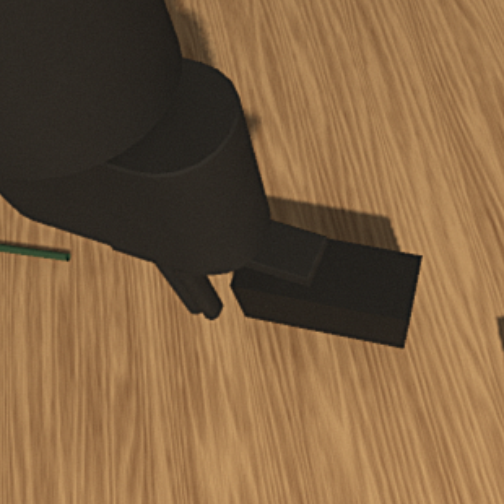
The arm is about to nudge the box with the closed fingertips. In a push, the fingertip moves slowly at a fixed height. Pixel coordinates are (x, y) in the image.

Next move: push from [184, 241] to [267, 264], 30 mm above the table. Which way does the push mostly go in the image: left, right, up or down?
right

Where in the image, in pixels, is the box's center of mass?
[329, 288]

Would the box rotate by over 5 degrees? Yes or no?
No
